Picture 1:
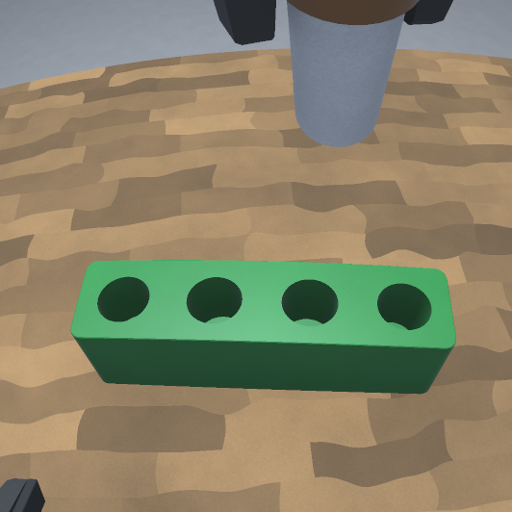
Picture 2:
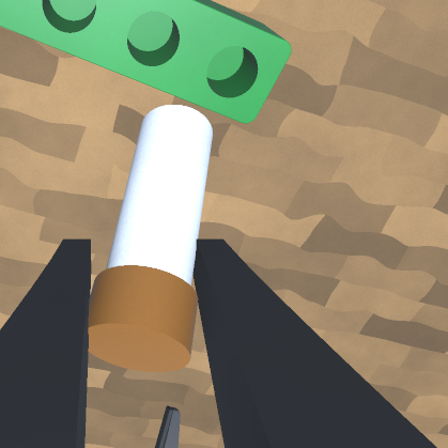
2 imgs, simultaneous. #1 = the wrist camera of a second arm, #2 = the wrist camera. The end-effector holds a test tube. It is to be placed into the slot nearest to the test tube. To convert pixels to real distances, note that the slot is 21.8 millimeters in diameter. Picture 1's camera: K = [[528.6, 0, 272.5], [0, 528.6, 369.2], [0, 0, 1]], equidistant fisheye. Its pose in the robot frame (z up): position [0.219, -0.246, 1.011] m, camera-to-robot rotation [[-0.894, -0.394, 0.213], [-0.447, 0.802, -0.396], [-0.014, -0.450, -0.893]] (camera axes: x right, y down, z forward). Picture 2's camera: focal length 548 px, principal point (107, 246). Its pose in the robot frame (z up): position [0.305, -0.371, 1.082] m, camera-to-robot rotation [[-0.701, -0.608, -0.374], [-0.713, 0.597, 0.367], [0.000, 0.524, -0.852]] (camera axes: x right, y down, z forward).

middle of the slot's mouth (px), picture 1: (310, 302)
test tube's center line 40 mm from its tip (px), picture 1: (345, 14)
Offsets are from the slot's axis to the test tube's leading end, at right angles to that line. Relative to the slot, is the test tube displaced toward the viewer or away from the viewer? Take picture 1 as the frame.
Toward the viewer
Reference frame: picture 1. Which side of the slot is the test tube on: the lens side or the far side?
the lens side
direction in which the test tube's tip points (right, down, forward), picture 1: [0.07, -0.02, 1.00]
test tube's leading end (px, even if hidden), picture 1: (336, 112)
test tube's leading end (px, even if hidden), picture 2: (176, 129)
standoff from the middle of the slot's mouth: 91.9 mm
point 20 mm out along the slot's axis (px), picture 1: (312, 270)
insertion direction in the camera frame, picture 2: [0.00, -0.52, 0.85]
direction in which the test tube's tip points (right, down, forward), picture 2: [0.20, -0.82, 0.53]
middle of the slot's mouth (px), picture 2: (153, 39)
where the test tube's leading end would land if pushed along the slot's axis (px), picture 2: (153, 55)
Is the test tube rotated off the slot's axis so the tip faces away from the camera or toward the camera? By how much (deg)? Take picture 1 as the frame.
away, 28°
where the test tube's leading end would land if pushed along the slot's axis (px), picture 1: (316, 315)
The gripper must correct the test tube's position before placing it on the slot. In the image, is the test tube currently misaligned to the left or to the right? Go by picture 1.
To the right
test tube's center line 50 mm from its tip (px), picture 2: (147, 283)
